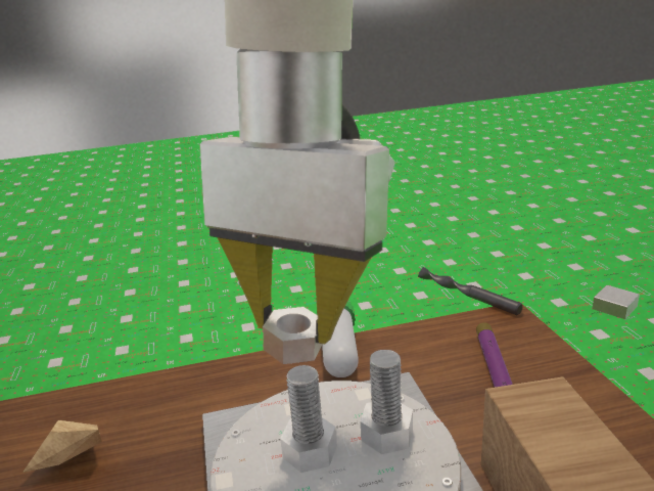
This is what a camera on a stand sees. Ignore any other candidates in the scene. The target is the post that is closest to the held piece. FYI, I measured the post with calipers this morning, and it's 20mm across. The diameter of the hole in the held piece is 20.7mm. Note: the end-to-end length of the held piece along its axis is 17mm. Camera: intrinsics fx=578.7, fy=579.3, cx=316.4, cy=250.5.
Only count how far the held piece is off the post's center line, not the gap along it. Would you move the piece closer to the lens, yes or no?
Yes
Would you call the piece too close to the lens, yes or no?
No
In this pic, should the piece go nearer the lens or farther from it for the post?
Nearer
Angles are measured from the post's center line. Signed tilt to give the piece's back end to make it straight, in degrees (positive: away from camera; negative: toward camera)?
+4°
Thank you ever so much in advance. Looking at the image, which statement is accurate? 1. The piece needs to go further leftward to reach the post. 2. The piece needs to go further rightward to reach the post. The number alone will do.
2
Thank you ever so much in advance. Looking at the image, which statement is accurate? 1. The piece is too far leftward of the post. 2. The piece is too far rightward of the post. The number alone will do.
1
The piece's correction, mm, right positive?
3.4 mm
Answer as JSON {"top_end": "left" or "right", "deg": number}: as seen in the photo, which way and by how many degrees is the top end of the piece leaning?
{"top_end": "right", "deg": 5}
